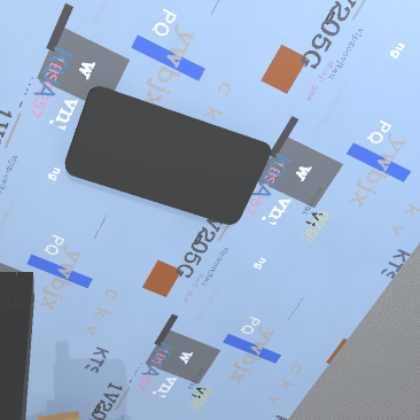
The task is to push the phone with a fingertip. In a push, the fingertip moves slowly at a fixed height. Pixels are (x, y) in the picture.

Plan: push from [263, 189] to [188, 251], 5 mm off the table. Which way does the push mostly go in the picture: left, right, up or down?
left

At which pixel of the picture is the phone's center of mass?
[166, 157]

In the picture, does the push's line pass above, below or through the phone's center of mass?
Below it

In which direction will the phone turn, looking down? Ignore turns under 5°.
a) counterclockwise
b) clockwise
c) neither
b
